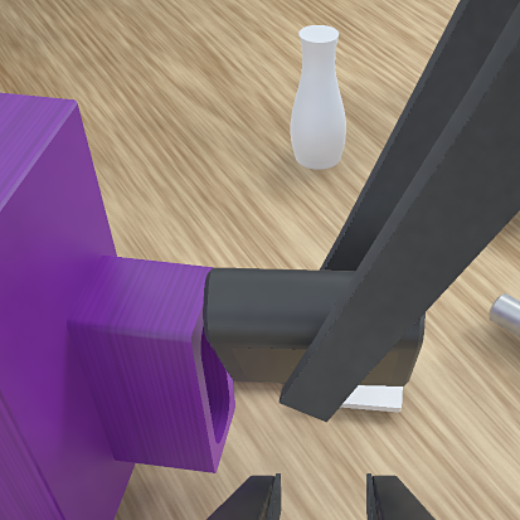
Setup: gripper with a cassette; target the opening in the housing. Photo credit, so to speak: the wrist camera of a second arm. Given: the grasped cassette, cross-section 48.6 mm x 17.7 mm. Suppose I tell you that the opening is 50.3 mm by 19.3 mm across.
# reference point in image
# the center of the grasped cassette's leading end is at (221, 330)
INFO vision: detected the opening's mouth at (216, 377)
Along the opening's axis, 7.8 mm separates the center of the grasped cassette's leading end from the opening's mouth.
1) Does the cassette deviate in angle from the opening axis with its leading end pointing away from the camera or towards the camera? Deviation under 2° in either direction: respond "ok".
towards
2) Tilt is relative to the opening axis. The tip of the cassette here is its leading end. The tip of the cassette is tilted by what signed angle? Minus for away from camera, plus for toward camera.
+3°
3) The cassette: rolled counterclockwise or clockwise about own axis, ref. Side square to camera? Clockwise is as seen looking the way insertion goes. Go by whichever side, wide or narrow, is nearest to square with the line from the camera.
clockwise
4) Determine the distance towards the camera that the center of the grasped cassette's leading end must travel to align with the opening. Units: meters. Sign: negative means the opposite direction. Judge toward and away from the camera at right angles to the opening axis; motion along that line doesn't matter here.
-0.0325
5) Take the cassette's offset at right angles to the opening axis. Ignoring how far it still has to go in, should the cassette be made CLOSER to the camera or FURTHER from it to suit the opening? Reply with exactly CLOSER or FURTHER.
FURTHER
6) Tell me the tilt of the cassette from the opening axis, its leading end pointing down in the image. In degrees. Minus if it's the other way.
+5
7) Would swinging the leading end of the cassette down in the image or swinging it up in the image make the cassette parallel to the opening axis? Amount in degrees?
up, 5°
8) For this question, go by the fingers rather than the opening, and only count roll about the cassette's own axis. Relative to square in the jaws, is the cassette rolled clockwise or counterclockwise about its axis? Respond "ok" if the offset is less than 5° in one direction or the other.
counterclockwise
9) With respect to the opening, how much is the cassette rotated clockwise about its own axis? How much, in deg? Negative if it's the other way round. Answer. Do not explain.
-29
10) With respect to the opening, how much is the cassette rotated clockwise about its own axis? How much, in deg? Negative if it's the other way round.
-29
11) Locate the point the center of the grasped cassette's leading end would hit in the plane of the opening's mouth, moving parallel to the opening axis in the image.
(190, 326)
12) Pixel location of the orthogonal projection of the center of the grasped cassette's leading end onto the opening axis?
(242, 380)
